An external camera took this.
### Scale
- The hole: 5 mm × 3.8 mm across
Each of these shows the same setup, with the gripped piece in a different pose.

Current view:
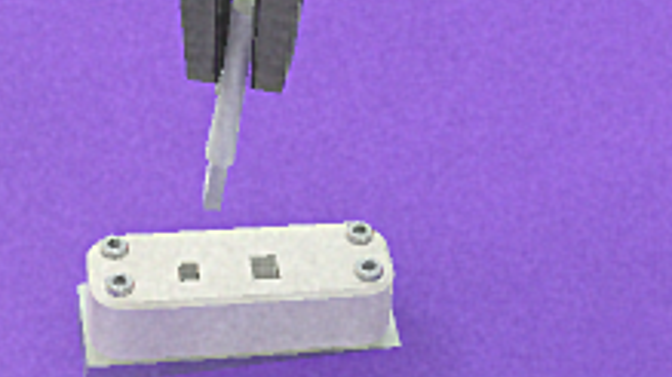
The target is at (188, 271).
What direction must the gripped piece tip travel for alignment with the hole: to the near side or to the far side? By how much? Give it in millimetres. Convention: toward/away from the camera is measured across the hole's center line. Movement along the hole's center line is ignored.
Far side, 6 mm

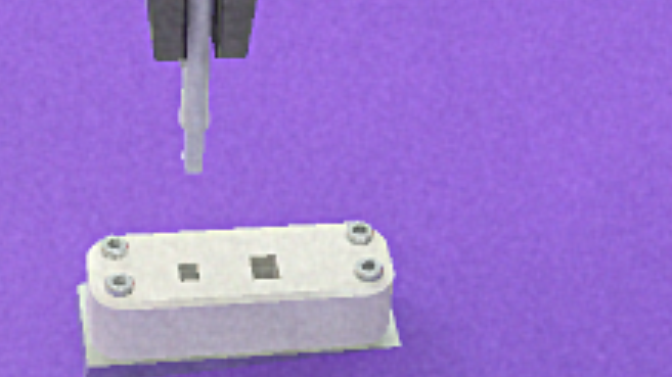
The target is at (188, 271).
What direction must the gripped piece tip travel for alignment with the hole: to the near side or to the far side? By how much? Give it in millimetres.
0 mm

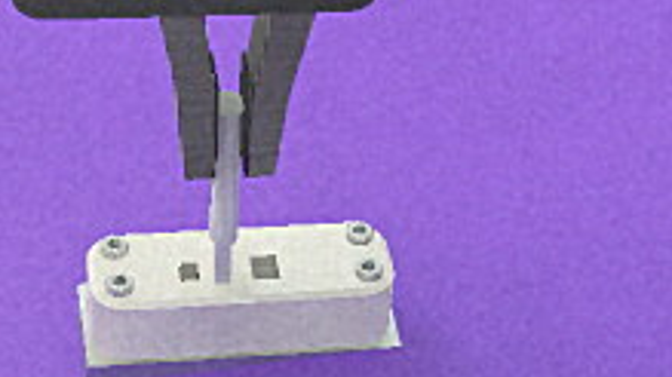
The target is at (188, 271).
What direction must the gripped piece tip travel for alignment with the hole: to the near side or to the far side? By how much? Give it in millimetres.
Far side, 1 mm

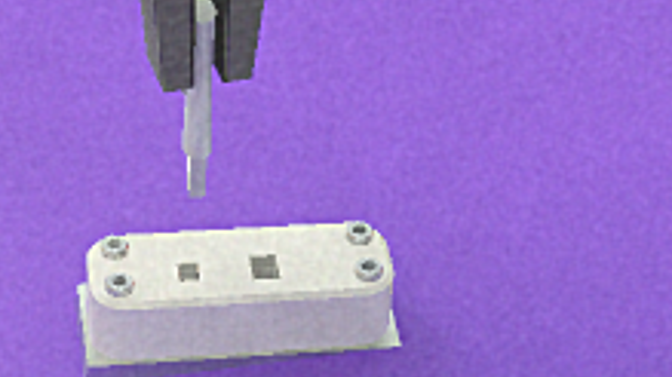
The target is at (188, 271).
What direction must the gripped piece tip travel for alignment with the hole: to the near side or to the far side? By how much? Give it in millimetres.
Near side, 1 mm

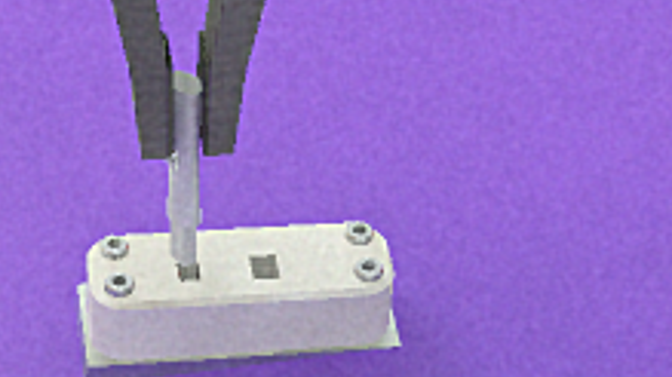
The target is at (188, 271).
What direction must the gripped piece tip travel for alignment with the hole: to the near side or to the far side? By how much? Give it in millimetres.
Near side, 3 mm

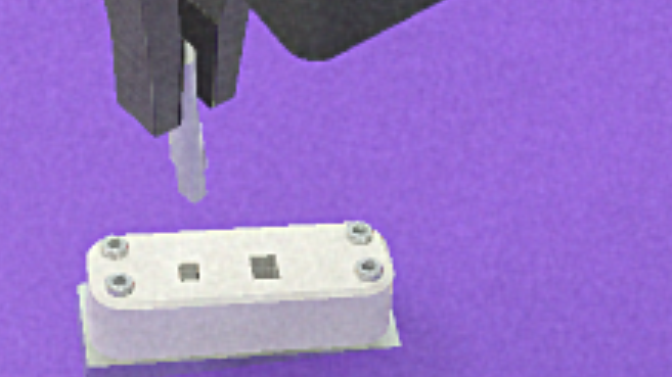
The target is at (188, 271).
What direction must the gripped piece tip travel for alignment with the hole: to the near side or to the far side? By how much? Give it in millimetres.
Far side, 3 mm

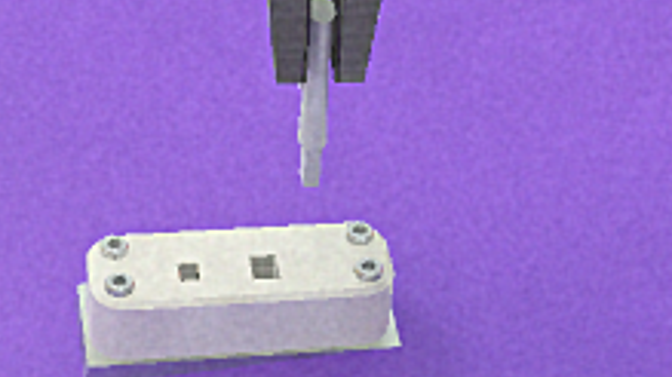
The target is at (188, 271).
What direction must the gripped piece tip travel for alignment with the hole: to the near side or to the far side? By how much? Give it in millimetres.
Near side, 15 mm

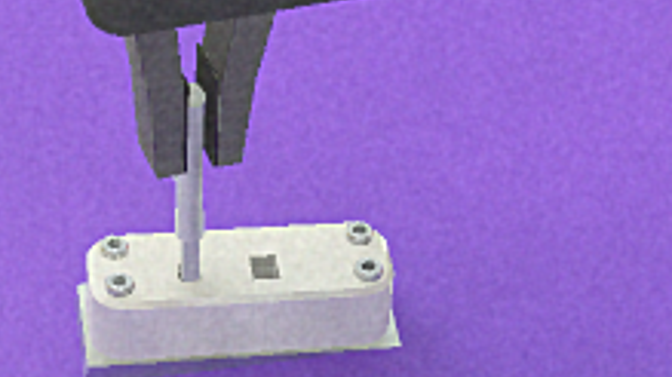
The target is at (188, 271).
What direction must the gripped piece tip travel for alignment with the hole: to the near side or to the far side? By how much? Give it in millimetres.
Far side, 1 mm
